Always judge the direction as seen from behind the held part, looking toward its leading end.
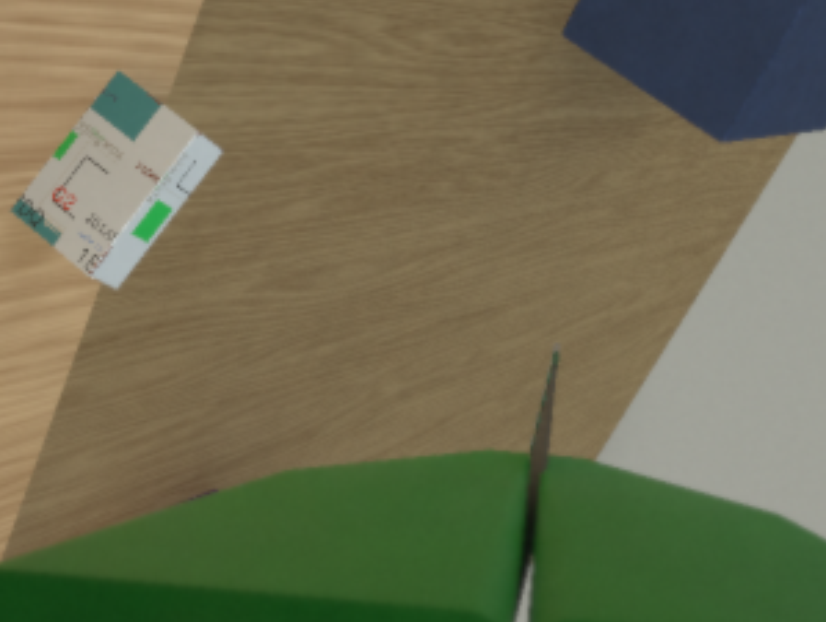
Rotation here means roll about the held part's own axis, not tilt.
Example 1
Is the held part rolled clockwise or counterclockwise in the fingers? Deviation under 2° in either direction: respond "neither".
Clockwise
